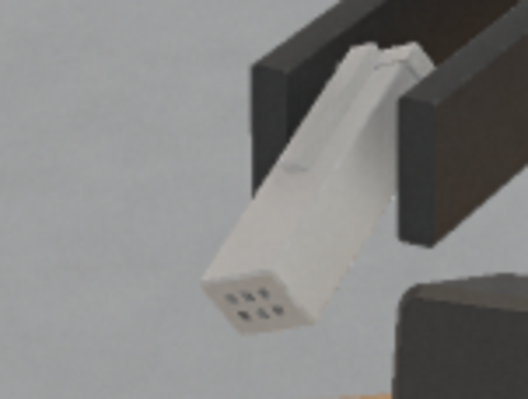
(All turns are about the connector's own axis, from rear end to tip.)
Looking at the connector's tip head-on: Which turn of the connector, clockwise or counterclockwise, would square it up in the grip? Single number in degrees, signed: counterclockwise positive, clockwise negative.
-28
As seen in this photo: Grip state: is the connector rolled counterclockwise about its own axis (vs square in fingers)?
yes
